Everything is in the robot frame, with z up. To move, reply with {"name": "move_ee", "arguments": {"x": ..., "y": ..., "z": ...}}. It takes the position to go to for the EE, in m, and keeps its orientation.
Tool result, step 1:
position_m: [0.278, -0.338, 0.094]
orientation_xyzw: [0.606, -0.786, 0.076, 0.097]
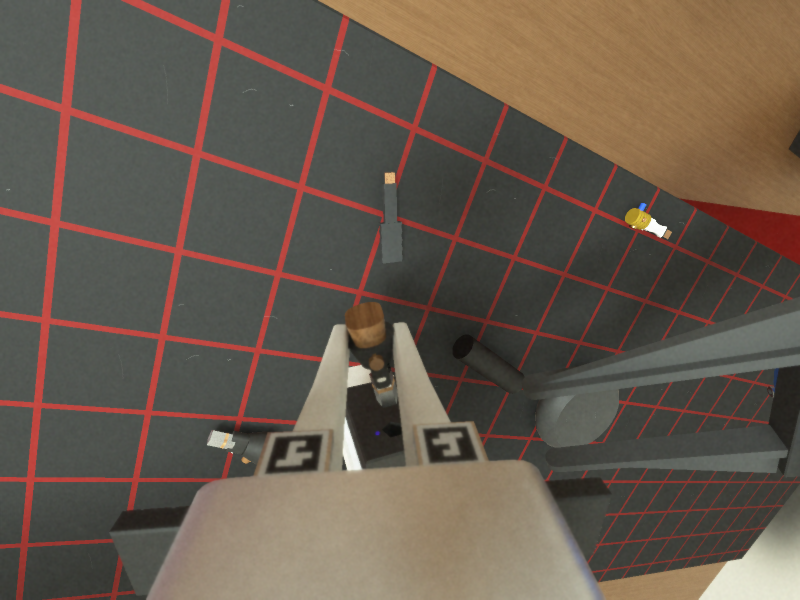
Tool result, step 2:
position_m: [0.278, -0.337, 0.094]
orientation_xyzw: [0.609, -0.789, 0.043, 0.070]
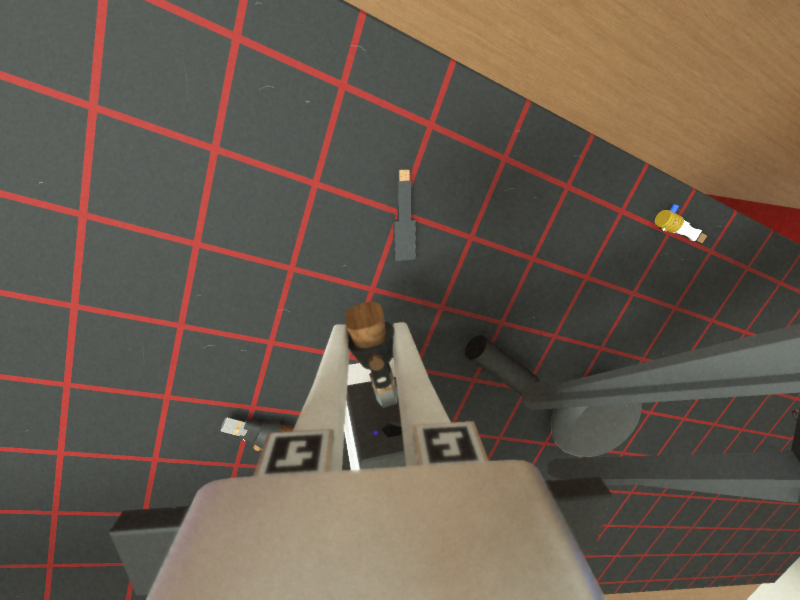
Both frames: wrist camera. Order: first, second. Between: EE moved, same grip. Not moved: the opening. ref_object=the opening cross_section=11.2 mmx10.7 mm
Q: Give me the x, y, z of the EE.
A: [0.278, -0.337, 0.094]

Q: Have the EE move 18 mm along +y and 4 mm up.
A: {"name": "move_ee", "arguments": {"x": 0.278, "y": -0.319, "z": 0.098}}

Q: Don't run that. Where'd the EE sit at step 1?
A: [0.278, -0.338, 0.094]
